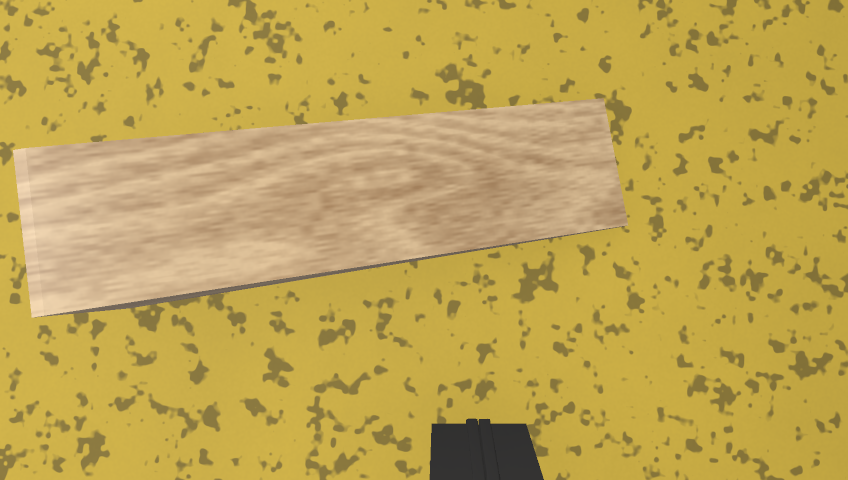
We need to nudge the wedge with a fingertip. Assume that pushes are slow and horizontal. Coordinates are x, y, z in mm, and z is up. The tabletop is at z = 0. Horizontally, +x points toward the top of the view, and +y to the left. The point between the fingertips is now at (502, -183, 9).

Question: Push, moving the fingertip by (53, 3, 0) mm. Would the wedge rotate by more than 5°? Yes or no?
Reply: Yes
